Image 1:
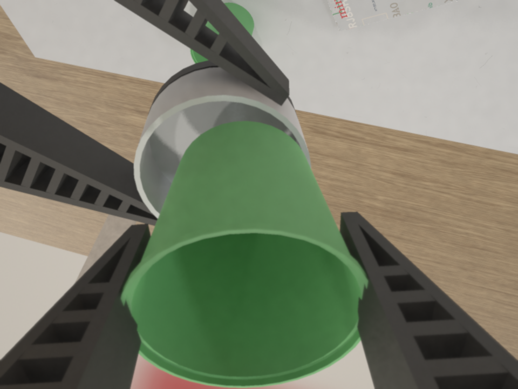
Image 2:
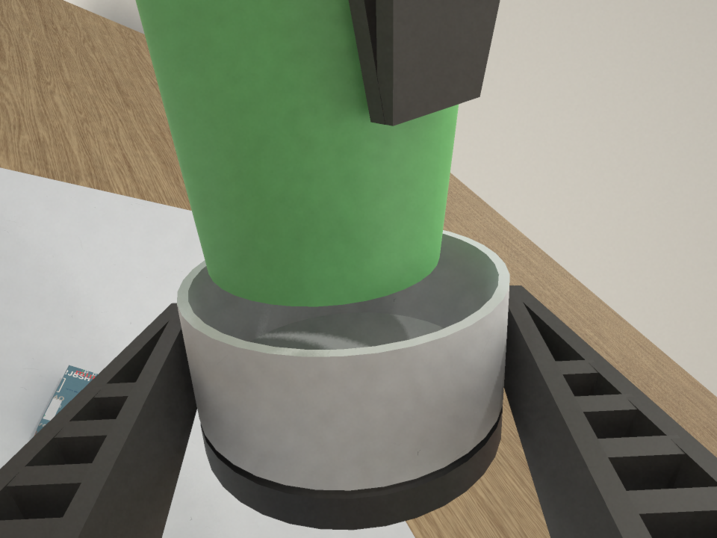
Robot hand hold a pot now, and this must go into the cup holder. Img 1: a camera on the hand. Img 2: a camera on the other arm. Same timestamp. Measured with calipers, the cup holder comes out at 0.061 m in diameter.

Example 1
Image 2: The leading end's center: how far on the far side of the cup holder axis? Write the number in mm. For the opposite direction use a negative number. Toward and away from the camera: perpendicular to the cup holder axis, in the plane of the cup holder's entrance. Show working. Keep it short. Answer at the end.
Image 2: leading end at [324, 253], cup holder at [343, 271]
Image 1: leading end at [244, 180], cup holder at [224, 178]
Let g be the gap along the axis, d the offset away from image 2's camera, and s the offset to the right in image 2
s ≈ -3.6 mm
In image 2 it looks 4.0 mm out along the axis: 0.92 g + 0.39 d + 0.01 s = 4.0
In image 1 it looks 7.4 mm across the axis (right is positive): 0.89 d - 0.46 s = 7.4
Solving: g = 1.7 mm, d = 6.5 mm
=> +6.5
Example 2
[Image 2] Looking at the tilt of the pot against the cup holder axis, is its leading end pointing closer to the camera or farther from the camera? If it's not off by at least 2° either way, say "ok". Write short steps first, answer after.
Leading end at [324, 253]
30 mm back along its center line: [314, 107]
If it were straight, that would be at [312, 107]
The difference has a component of 0.4 px closer to the camera
At about 0.61 px/mm, that's 0.4 / 0.61 = 0.7 mm
Its back end leans asin(0.7 / 30) = 1° that way, so its leading end points farther from the camera
=> ok
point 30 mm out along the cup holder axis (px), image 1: [224, 232]
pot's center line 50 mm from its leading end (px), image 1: [247, 285]
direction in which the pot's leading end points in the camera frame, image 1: [-0.05, -0.60, 0.80]
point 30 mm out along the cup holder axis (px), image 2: [333, 119]
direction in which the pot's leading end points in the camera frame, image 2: [0.04, 0.92, 0.40]
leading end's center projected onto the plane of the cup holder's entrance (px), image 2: [325, 261]
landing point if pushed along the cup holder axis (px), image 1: [244, 177]
